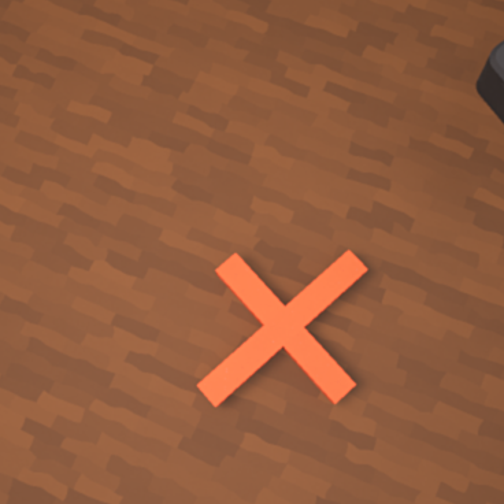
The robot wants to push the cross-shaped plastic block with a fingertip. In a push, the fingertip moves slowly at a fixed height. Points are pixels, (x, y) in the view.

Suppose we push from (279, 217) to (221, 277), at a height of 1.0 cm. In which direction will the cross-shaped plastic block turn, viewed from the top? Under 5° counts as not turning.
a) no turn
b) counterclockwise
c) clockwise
b
